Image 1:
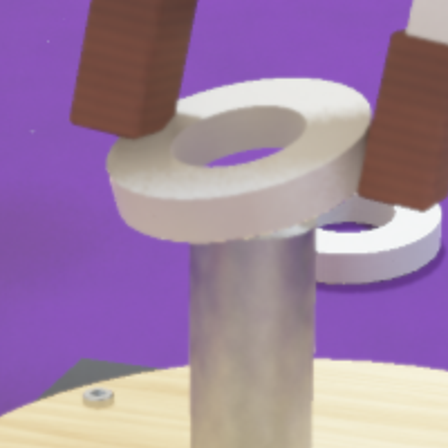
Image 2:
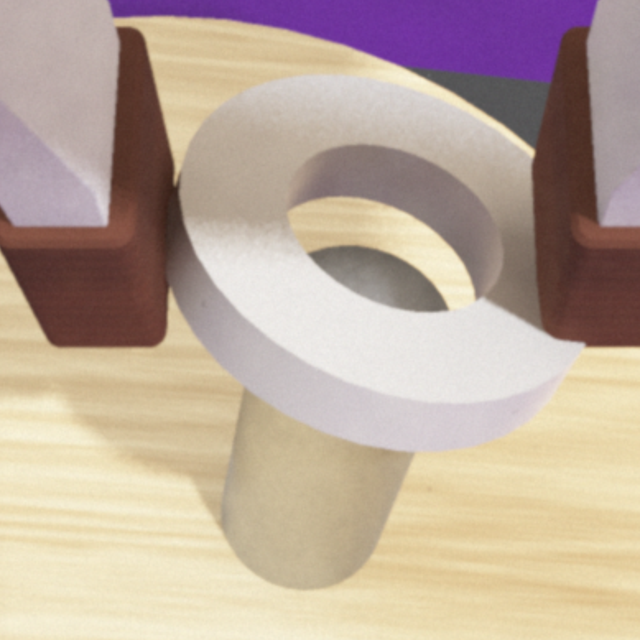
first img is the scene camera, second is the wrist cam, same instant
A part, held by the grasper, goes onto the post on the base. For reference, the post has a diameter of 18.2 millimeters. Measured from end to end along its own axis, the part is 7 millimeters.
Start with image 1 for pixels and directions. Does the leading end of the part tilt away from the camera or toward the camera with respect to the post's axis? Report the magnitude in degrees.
8.3° away
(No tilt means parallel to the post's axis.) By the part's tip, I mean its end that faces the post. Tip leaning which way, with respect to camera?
Away from the camera.
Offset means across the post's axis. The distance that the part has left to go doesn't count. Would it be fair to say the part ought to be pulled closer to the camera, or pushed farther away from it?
pushed
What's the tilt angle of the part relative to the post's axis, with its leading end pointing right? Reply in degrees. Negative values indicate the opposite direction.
12.5
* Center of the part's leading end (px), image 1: (248, 178)
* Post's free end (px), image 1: (253, 219)
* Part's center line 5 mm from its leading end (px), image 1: (241, 146)
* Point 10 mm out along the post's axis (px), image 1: (254, 151)
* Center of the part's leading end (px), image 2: (371, 277)
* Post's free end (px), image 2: (357, 330)
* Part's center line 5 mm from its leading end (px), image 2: (389, 239)
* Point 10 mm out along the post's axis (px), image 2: (374, 272)
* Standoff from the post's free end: 6.5 mm
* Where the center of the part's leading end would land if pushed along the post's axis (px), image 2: (360, 314)
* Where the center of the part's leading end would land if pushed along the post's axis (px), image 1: (248, 222)
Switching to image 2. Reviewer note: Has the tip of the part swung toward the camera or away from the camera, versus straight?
The tip has swung 13.6° toward the camera.
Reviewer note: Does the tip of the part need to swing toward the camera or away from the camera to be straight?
The tip needs to swing 13.6° away from the camera.
